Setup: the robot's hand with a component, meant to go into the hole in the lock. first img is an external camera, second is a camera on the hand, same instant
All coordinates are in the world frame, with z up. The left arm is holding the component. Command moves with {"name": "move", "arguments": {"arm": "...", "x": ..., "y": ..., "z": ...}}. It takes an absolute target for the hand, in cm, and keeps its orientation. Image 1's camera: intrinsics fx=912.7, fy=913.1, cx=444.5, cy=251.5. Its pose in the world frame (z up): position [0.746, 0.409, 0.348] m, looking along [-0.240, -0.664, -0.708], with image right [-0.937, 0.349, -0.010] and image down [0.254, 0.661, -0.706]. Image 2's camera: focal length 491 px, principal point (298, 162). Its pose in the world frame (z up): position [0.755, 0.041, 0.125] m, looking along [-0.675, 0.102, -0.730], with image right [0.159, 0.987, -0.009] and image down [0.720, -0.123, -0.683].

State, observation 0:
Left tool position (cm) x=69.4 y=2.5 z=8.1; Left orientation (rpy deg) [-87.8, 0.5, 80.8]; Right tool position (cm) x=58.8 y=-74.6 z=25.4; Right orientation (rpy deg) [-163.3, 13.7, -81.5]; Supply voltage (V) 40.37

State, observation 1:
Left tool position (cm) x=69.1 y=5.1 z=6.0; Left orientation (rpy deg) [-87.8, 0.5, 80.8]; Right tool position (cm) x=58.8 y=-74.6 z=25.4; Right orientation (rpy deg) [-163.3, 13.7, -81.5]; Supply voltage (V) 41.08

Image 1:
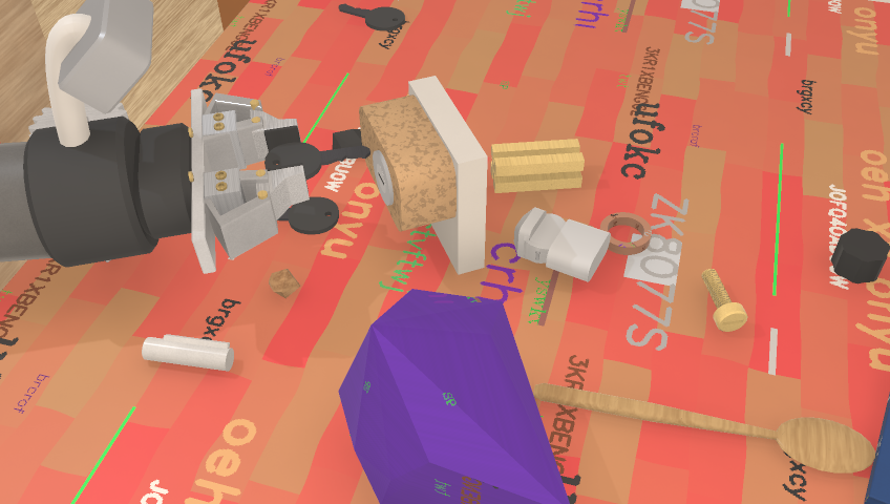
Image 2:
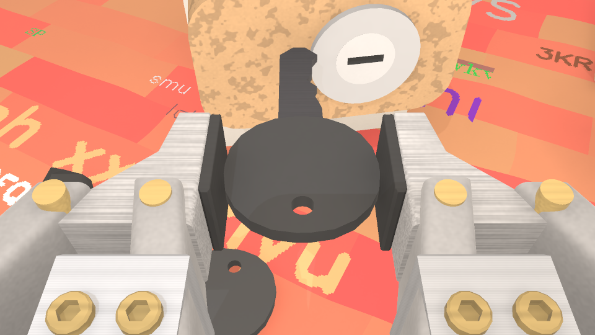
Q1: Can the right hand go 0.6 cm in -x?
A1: {"name": "move", "arguments": {"arm": "right", "x": 58.2, "y": -74.6, "z": 25.4}}
